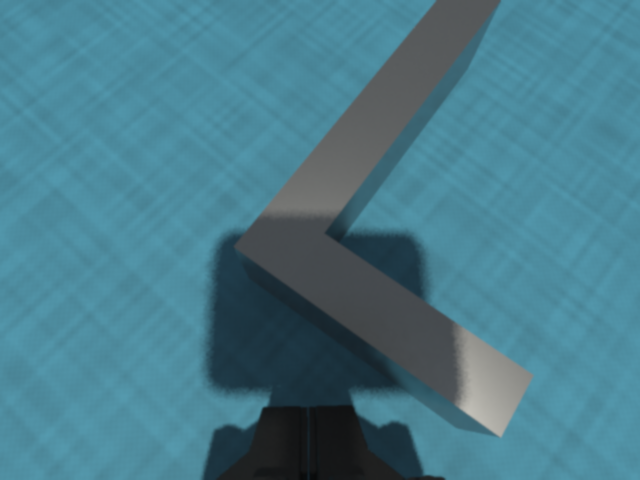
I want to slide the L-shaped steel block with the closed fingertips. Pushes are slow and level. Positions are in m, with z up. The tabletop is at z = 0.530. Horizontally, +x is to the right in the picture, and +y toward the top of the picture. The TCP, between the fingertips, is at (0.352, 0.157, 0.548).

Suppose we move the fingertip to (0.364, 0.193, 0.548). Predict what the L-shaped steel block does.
It slides along with almost no turn.

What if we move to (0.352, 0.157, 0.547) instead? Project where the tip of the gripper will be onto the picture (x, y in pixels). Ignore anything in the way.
(308, 430)

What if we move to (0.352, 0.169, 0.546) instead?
(308, 374)
